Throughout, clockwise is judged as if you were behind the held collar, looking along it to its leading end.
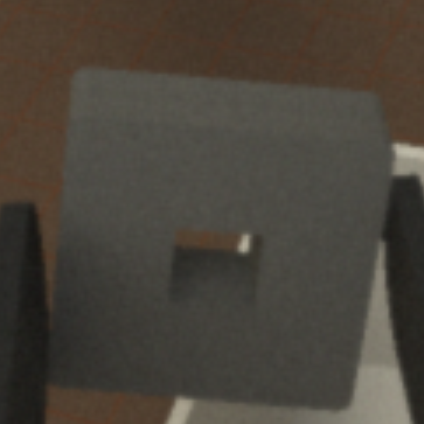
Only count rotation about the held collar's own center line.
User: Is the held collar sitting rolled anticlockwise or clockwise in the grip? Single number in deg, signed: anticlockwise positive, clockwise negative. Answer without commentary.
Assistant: -10
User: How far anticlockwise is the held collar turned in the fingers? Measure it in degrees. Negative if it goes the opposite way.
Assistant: -10
